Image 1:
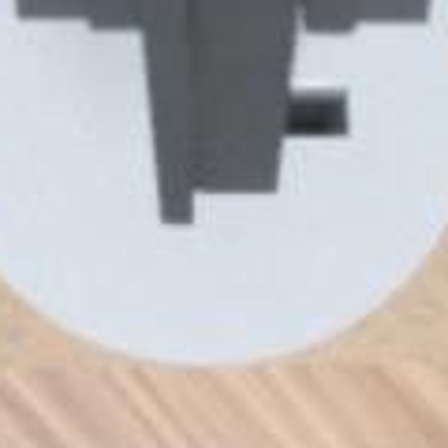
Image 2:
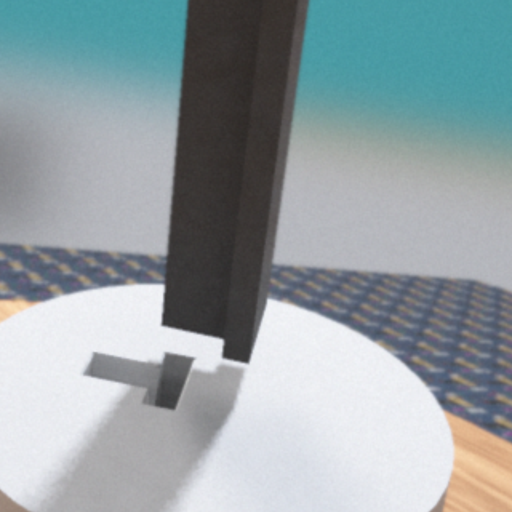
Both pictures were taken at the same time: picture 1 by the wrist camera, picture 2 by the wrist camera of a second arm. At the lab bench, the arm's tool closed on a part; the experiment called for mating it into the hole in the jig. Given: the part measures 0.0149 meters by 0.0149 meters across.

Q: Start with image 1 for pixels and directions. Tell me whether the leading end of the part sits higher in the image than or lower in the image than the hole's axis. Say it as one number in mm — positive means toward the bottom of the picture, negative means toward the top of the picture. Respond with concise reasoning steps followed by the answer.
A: Tip at (219, 169), hole at (290, 110)
Gap along the axis ≈ 6.2 mm
Pushed straight in, it lands at (219, 174)
Its miss has a component of 64.4 px toward the bottom of the picture
Scale that way ≈ 7.52 px/mm
Offset = 64.4 / 7.52 = 8.6 mm
=> +8.6
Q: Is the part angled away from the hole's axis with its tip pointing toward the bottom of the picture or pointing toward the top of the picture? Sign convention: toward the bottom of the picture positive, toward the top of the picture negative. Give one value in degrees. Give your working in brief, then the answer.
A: Tip at (219, 169)
50 mm back along its center line: (221, 20)
If it were straight, that would be at (223, 117)
The difference has a component of 97.9 px toward the top of the picture
At about 9.88 px/mm, that's 97.9 / 9.88 = 9.9 mm
Its rear end leans asin(9.9 / 50) = 11° that way, so its tip points toward the bottom of the picture
=> +11
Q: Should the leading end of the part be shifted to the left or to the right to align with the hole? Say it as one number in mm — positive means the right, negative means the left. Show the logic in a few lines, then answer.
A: Tip at (219, 169), hole at (290, 110)
Gap along the axis ≈ 6.2 mm
Pushed straight in, it lands at (219, 174)
Its miss has a component of 71.4 px to the left
Scale that way ≈ 7.55 px/mm
Offset = 71.4 / 7.55 = 9.5 mm
=> +9.5
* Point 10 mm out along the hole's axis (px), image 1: (294, 99)
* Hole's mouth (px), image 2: (136, 373)
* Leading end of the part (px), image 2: (211, 323)
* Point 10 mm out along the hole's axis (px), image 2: (143, 314)
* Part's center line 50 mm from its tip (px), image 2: (243, 35)
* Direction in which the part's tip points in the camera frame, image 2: [-0.08, 0.87, 0.49]
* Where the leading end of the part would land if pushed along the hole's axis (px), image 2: (207, 358)
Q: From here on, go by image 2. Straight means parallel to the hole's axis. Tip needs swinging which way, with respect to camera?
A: Toward the camera.
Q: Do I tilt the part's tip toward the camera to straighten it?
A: Yes.
